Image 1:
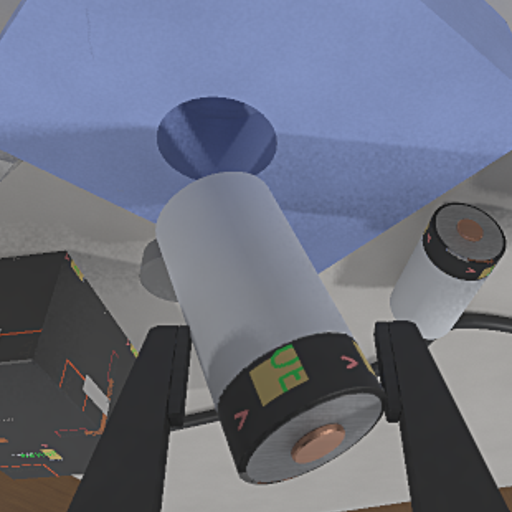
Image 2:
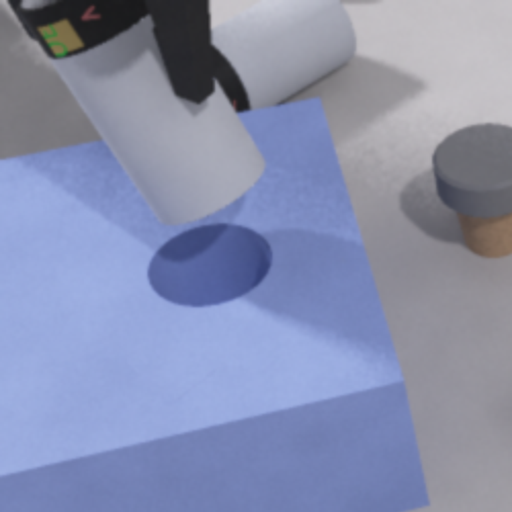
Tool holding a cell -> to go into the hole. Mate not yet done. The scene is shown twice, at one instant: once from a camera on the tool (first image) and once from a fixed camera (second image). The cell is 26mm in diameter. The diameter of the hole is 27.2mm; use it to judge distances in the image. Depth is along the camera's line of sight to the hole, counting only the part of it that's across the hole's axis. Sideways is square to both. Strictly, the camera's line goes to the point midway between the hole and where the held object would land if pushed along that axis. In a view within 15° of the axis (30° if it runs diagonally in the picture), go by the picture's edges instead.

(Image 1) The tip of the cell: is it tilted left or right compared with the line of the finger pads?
Left
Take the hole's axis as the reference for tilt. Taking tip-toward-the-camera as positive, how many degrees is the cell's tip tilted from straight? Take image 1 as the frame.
-5 degrees
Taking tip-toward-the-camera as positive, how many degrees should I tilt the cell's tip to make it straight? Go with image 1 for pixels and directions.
5 degrees
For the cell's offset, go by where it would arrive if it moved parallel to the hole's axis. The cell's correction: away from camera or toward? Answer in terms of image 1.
Toward the camera.
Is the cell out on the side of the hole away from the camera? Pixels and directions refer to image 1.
Yes
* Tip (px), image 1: [214, 216]
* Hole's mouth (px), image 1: [217, 143]
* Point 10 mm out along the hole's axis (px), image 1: [213, 175]
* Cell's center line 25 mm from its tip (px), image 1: [257, 310]
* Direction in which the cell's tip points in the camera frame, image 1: [-0.39, -0.60, 0.70]
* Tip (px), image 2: [212, 190]
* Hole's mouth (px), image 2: [210, 264]
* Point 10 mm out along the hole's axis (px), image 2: [199, 229]
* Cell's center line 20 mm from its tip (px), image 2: [160, 110]
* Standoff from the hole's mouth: 15.9 mm
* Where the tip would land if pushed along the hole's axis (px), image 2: [229, 246]
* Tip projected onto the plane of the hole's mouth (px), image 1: [219, 163]
